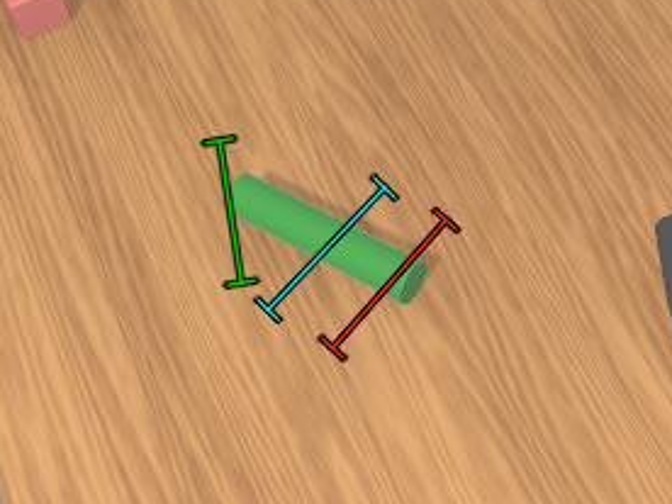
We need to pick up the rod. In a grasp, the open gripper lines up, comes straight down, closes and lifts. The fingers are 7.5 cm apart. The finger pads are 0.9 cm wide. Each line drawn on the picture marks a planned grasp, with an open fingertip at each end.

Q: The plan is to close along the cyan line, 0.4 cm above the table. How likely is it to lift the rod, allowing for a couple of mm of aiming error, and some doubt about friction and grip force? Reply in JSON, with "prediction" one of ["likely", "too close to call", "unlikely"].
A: {"prediction": "likely"}
